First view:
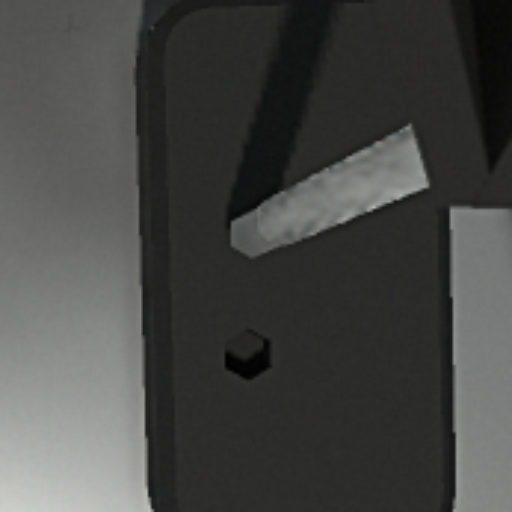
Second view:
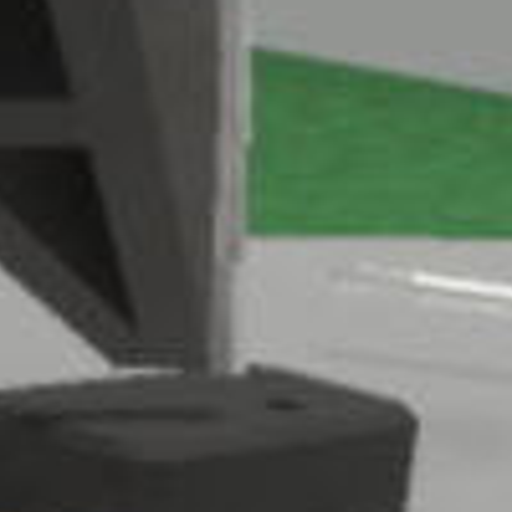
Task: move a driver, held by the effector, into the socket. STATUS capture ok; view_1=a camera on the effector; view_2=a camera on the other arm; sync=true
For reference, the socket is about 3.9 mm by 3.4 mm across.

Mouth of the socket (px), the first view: (248, 354)
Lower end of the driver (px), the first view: (251, 234)
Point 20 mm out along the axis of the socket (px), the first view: (286, 361)
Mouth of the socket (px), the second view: (283, 405)
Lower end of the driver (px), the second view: (225, 374)
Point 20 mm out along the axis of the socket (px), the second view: (311, 183)
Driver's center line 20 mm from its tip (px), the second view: (226, 140)
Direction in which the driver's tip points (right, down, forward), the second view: [-0.03, 0.96, 0.28]
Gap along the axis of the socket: 3.5 mm
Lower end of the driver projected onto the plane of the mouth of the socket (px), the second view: (220, 413)
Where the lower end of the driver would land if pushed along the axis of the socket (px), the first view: (245, 235)
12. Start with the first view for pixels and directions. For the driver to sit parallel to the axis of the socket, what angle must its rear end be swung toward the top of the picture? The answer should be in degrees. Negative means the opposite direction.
-4.3
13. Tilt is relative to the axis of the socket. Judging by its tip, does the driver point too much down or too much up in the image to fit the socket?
down
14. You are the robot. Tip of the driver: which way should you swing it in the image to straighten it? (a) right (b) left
a
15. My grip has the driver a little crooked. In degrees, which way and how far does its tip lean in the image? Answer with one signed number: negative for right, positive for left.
4.9°
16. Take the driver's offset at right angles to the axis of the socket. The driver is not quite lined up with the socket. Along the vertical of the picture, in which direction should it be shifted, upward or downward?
Downward
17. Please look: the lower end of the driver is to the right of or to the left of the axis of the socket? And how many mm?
0.3 mm left
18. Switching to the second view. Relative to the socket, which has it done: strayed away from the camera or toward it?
toward
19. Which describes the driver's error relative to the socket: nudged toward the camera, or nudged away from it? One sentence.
It's nudged toward the camera.
